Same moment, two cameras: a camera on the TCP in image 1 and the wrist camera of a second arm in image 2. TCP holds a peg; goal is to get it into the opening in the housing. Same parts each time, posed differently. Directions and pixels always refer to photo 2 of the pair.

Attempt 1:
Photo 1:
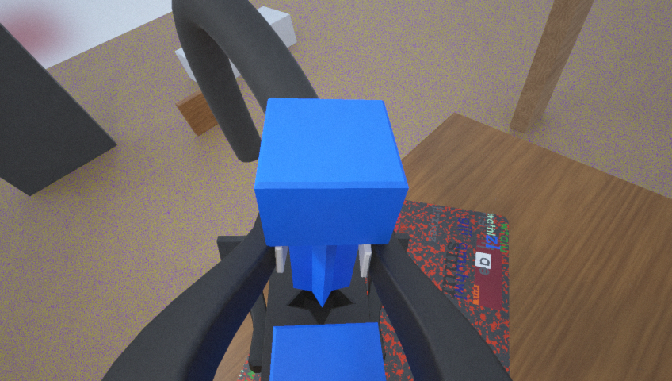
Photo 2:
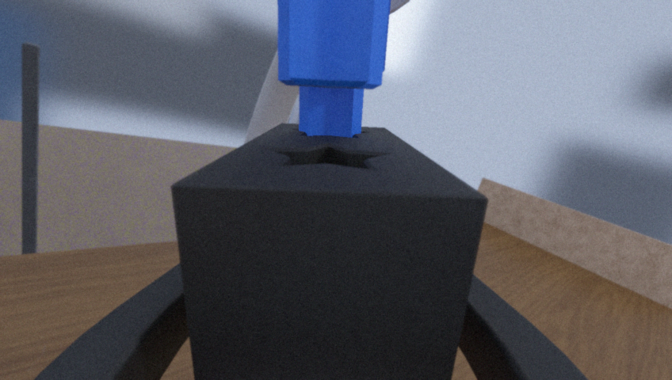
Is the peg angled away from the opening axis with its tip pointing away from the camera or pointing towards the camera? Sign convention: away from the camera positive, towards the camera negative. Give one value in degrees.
-0.5

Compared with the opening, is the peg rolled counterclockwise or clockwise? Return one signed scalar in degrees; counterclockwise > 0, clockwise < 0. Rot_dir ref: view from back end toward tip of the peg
0.0

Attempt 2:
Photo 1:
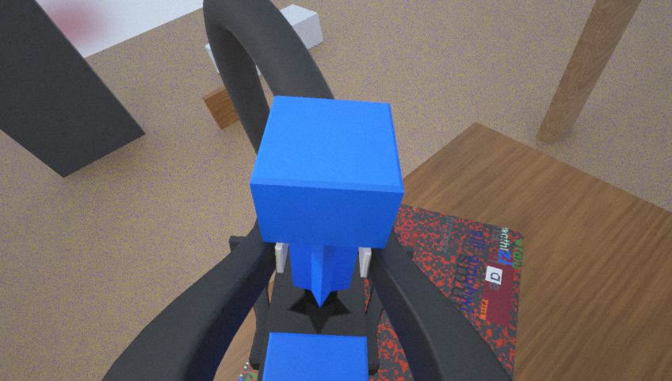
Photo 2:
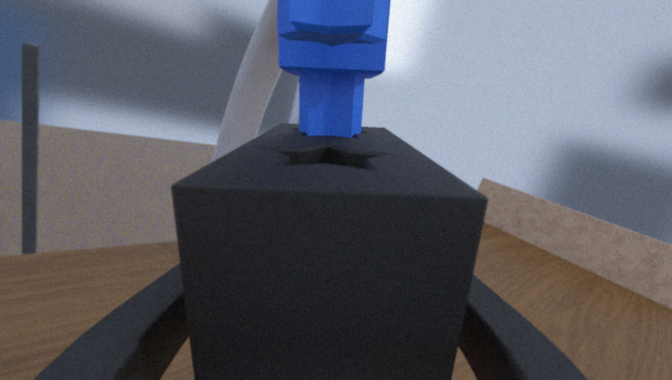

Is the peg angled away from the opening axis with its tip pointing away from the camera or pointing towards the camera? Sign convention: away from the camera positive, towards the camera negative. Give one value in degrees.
0.0

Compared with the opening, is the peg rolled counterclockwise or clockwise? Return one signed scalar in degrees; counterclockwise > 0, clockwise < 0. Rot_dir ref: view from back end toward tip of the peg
0.0
